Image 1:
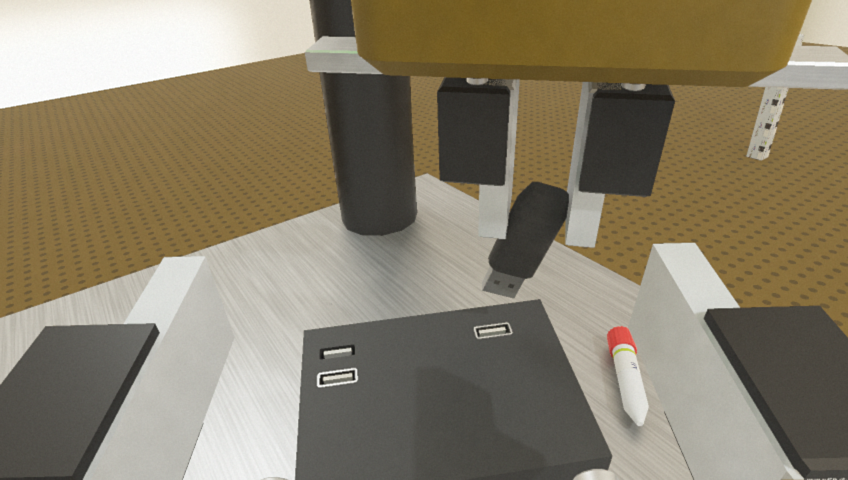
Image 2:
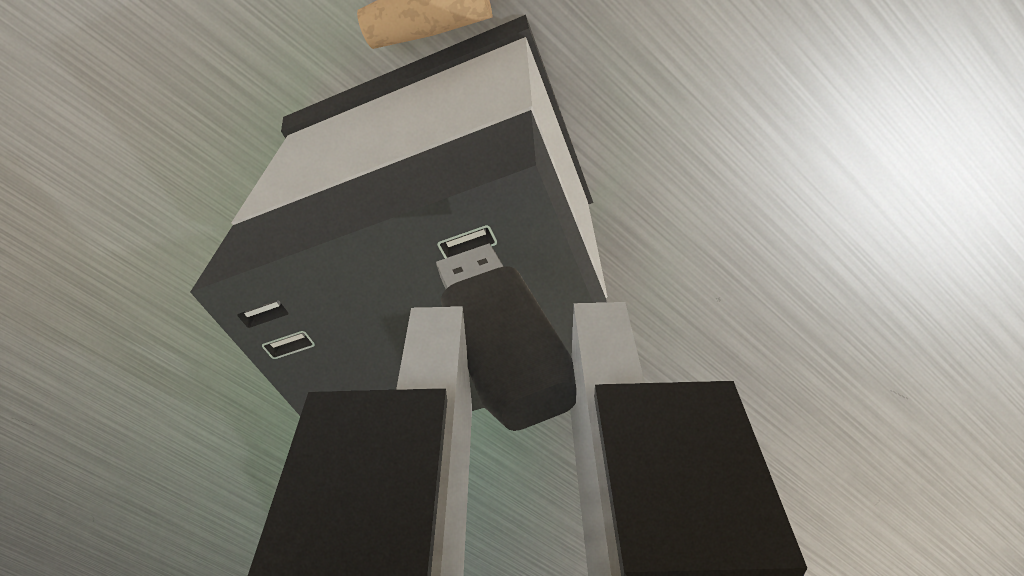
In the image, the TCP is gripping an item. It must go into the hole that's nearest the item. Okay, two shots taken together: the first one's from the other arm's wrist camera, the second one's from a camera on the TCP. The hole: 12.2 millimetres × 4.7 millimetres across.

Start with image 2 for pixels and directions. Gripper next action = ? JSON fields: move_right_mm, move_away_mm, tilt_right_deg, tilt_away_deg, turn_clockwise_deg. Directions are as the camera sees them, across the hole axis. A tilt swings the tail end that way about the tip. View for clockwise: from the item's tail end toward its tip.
{"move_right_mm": 0.2, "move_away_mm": 5.4, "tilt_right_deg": -18, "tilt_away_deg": 4, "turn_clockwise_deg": -11}

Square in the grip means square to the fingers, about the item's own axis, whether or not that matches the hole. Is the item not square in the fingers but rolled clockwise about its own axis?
No
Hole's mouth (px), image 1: (492, 330)
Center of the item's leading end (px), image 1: (497, 290)
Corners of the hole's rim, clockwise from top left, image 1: (475, 328), (507, 323), (511, 333), (477, 337)
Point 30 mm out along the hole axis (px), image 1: (496, 267)
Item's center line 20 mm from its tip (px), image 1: (519, 249)
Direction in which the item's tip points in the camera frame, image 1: [-0.27, 0.74, 0.62]
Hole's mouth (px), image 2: (467, 243)
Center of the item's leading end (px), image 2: (465, 260)
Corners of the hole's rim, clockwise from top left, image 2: (439, 243), (487, 226), (495, 242), (447, 259)
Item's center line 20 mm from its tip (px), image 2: (493, 315)
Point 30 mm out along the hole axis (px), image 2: (460, 327)
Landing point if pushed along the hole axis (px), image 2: (468, 223)
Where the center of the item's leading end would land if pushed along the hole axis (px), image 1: (496, 320)

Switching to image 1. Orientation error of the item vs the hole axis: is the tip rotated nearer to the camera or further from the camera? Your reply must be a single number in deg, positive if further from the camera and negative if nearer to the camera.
0
